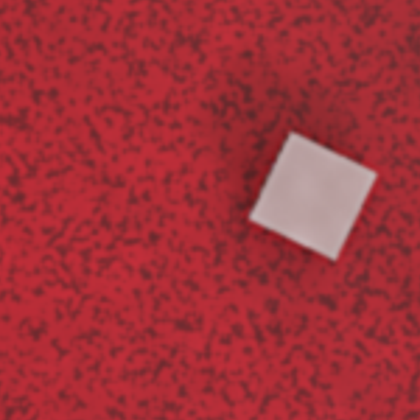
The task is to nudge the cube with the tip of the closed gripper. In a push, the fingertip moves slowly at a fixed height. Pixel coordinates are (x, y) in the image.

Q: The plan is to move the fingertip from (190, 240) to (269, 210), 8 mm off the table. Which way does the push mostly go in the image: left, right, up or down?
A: right

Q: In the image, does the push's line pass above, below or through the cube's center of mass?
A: Through it

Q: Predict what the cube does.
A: It slides along with almost no turn.
